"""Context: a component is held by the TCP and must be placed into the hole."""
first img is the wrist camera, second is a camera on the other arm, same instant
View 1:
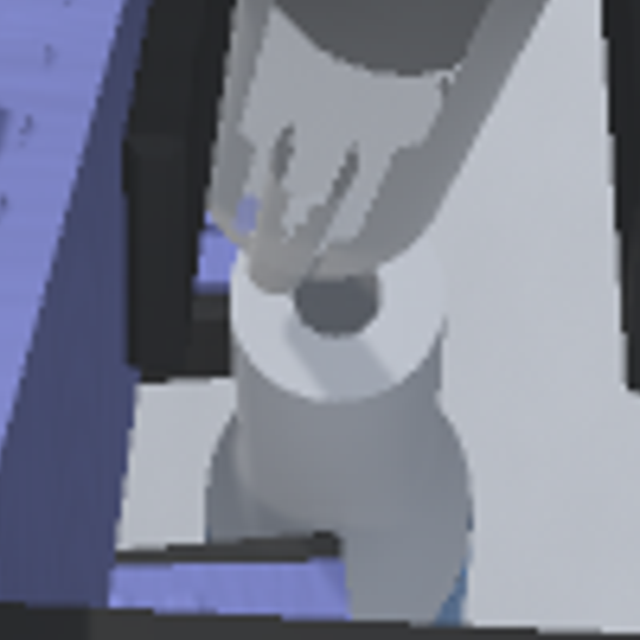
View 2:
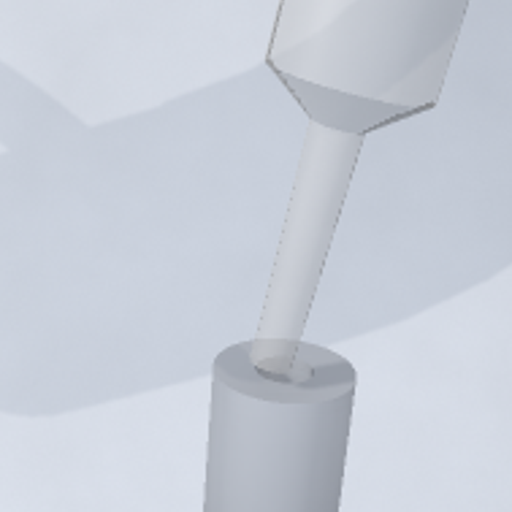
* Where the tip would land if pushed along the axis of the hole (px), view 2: (268, 385)
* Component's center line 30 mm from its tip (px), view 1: (343, 81)
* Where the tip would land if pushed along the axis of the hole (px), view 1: (277, 278)
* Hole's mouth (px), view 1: (337, 293)
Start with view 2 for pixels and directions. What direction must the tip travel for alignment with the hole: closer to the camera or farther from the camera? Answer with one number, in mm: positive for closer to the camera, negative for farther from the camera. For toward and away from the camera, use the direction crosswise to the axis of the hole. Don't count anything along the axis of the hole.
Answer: -3.0
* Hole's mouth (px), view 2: (284, 369)
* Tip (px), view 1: (276, 263)
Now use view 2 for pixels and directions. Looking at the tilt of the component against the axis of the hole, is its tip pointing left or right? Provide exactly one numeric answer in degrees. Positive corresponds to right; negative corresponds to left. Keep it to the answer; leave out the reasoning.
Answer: -9.7
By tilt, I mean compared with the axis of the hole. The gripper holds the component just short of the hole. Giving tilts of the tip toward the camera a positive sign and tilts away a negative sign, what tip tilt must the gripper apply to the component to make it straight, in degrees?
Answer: -5.9°
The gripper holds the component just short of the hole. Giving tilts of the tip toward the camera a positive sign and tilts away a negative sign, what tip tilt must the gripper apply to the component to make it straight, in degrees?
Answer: -5.9°
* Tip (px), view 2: (270, 364)
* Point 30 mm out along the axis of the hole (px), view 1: (334, 12)
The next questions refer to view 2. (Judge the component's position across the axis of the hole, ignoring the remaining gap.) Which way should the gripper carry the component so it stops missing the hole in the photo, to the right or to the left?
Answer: It should carry it to the right.
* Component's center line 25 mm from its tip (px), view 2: (365, 26)
